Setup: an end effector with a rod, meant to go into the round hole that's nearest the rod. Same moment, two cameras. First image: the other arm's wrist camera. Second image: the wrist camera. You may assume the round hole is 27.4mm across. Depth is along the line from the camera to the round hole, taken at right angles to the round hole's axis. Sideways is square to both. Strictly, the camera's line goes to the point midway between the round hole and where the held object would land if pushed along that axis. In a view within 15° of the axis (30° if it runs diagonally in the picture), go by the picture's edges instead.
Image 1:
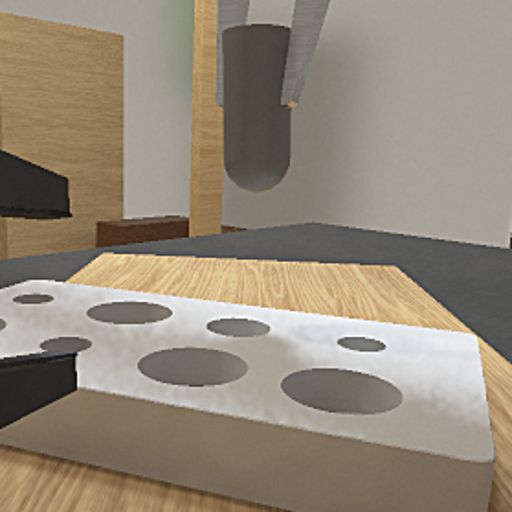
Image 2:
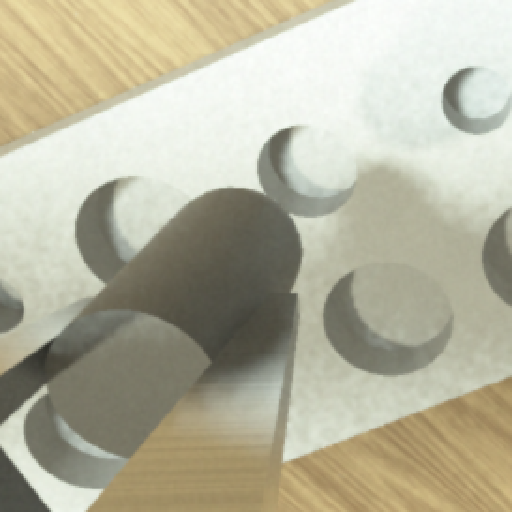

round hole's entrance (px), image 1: (238, 327)
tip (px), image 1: (256, 191)
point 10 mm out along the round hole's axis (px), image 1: (239, 304)
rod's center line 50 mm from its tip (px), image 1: (257, 61)
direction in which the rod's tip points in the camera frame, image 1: [0.01, 0.98, 0.21]
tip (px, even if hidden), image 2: (253, 227)
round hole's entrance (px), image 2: (307, 171)
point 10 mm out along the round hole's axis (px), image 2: (300, 185)
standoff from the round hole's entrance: 56 mm
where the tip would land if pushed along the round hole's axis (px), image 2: (302, 143)
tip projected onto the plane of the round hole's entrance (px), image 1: (249, 323)

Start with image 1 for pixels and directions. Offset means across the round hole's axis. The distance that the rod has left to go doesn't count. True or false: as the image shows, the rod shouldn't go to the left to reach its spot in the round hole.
False

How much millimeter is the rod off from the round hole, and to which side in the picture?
5 mm to the right

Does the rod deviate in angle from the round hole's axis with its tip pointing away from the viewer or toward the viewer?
toward

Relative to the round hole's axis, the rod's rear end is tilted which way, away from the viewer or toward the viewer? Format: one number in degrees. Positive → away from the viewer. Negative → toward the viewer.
+2

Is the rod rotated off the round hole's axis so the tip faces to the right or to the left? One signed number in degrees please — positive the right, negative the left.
+3

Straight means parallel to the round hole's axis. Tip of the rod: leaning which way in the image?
Right

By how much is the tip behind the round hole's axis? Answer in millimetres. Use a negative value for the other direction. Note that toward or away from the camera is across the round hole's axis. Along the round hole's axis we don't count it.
+7

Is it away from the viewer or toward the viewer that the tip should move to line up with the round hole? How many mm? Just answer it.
toward, 7 mm
